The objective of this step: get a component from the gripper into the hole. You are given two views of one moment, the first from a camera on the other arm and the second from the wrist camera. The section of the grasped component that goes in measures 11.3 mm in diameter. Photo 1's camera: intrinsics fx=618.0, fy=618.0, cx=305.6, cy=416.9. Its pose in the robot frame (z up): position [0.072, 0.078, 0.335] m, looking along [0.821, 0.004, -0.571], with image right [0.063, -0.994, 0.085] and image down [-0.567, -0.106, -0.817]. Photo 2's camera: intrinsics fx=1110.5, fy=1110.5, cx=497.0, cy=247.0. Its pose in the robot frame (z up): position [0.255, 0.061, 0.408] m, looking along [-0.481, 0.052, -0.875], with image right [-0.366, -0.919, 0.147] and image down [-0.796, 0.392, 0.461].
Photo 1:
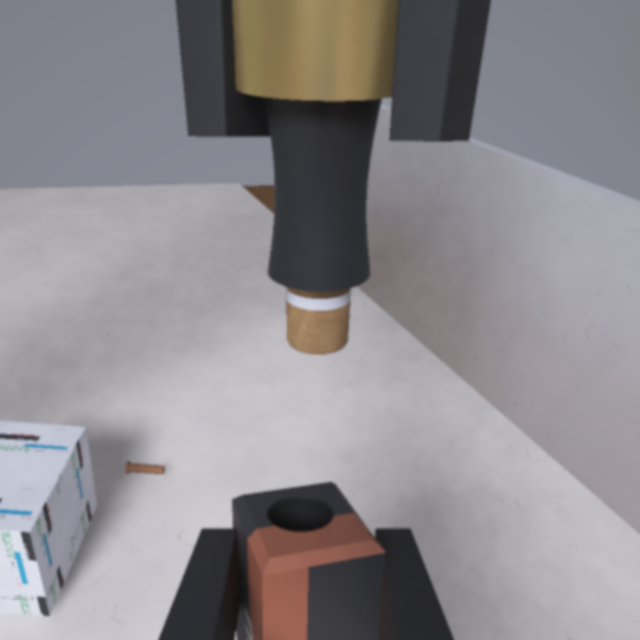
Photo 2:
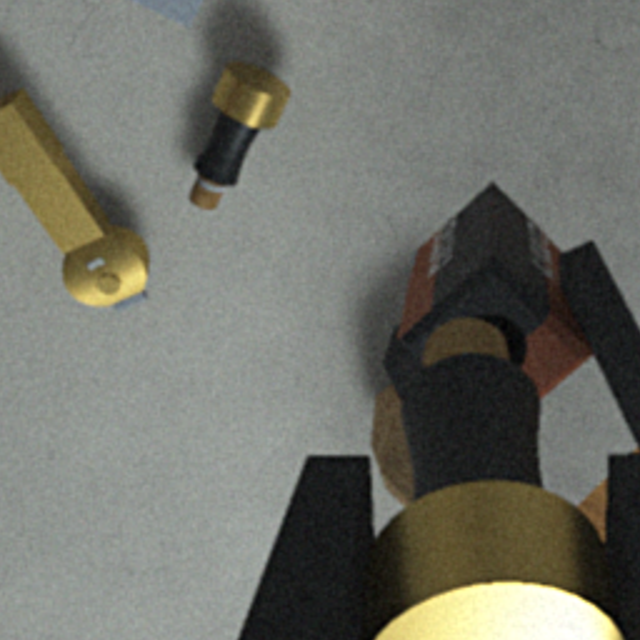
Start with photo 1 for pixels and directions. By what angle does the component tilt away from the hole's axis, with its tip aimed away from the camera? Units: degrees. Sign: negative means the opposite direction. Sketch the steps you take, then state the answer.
If it were straight, the component would be seen about 73° from end-on
It's seen about 63° from end-on
Its rear end leans 73 - 63 = 10° toward the camera, so its tip points away from the camera
Answer: 10
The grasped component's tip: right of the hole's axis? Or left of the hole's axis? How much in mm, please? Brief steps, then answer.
Tip at (317, 340), hole at (300, 512)
Gap along the axis ≈ 28.8 mm
Pushed straight in, it lands at (314, 478)
Its miss has a component of 12.9 px right
Scale that way ≈ 5.2 px/mm
Offset = 12.9 / 5.2 = 2.5 mm
Answer: right, 2.5 mm
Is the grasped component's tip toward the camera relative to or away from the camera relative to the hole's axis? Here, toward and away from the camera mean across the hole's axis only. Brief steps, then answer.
Photo 1: tip at (317, 340), hole at (300, 512)
Photo 2: tip at (465, 351), hole at (489, 348)
Let g be the gap along the axis, d the offset away from photo 1's camera, and s the offset to the right in photo 1
s ≈ 2.5 mm
In photo 1 it looks 31.2 mm out along the axis: 0.84 g + 0.54 d - 0.01 s = 31.2
In photo 2 it looks 0.5 mm out along the axis: 0.41 g - 0.82 d - 0.39 s = 0.5
Solving: g = 29.0 mm, d = 12.7 mm
Answer: away
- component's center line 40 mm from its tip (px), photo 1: (323, 96)
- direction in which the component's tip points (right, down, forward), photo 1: [-0.01, 0.83, 0.56]
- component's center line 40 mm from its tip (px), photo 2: (485, 567)
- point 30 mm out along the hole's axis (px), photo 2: (488, 438)
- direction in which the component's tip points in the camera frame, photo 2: [-0.08, -0.48, 0.87]
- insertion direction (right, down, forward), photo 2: [0.00, -0.33, 0.94]
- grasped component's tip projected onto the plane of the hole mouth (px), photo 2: (470, 276)
